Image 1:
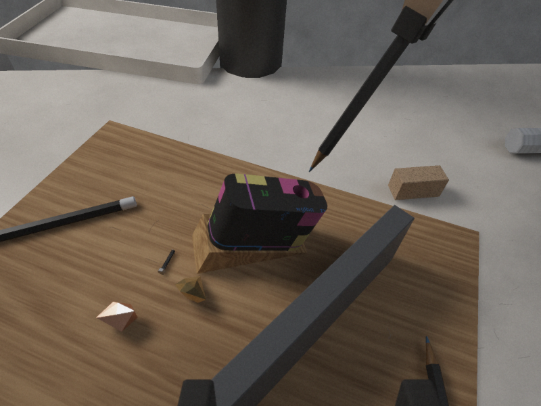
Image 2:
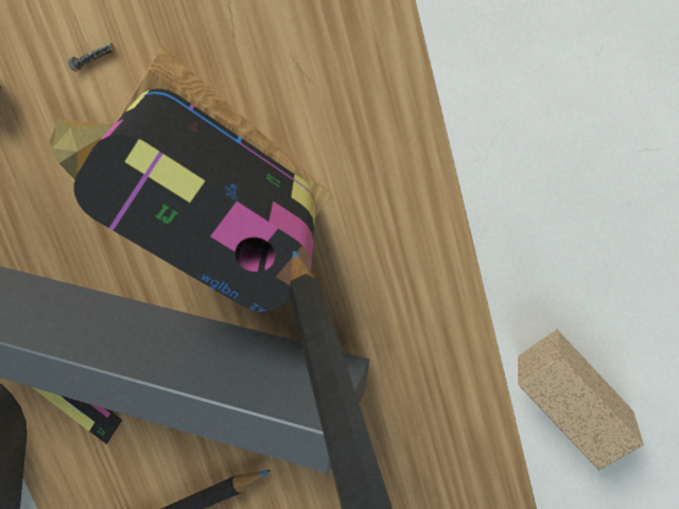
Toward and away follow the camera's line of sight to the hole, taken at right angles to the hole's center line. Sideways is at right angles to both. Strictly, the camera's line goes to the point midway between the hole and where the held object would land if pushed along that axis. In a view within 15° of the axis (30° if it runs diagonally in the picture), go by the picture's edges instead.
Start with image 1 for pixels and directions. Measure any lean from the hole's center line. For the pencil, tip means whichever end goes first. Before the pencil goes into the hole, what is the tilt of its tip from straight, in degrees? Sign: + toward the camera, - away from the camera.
+11°

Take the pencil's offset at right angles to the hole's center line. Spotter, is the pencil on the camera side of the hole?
No

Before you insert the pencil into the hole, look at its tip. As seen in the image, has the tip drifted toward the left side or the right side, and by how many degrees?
The left side, 4 degrees
